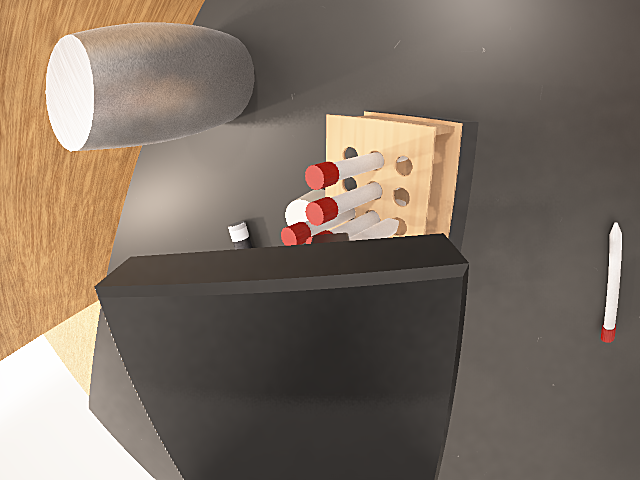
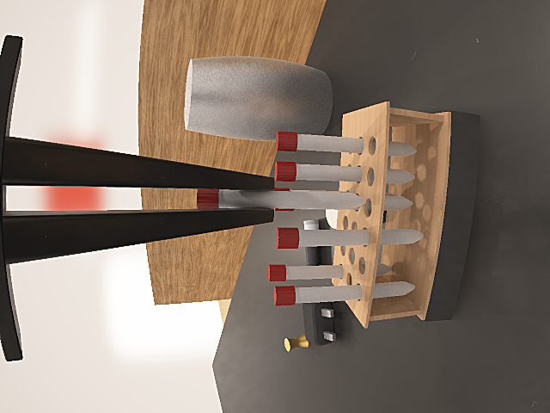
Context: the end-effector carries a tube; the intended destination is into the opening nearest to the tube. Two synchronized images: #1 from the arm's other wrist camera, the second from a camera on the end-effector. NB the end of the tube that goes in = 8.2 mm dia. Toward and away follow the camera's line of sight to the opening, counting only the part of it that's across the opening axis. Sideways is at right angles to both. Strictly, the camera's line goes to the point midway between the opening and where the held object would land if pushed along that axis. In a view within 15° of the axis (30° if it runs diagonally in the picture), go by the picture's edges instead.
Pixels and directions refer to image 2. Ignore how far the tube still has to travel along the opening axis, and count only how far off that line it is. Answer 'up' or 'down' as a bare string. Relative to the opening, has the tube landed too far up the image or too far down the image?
up
